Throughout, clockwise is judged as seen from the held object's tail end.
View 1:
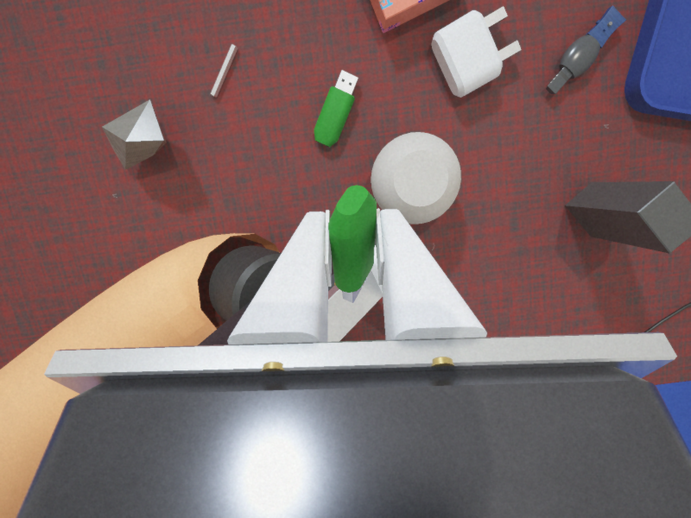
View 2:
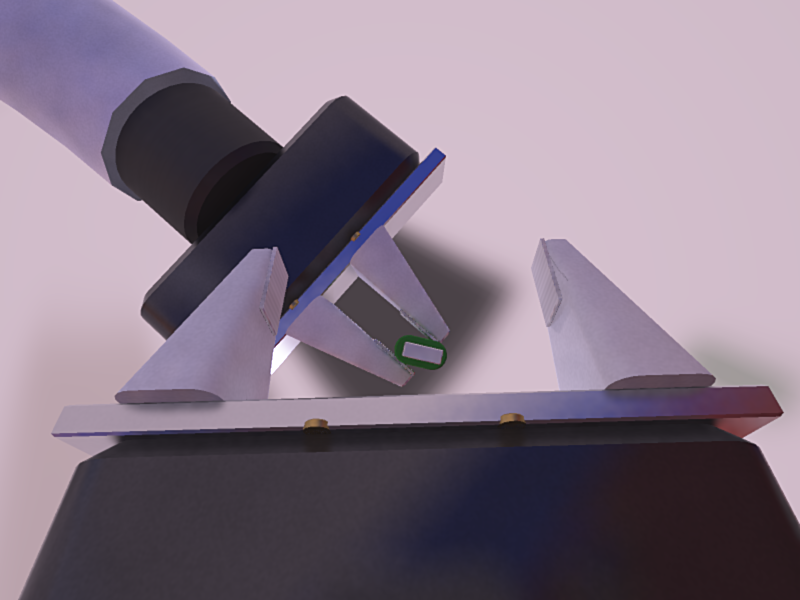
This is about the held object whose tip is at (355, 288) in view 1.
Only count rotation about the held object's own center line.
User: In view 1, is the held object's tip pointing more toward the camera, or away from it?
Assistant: away
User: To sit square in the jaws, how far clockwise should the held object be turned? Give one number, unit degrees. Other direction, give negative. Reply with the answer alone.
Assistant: -27.9
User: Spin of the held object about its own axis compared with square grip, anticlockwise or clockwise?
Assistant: clockwise
